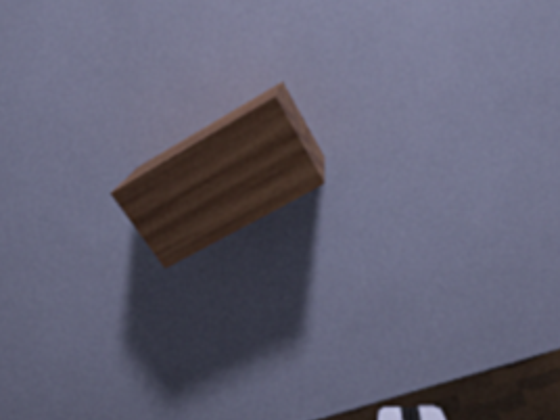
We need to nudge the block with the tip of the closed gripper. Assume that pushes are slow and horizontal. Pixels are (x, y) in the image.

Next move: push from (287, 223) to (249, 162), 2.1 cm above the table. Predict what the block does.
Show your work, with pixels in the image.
In the image, it goes mostly up.
The center of mass is at (224, 174).
The push's line passes right of the center of mass.
Pushing up, right of the center of mass, turns it counterclockwise.
Answer: It slides, and turns counterclockwise by about 20° (seen from above).
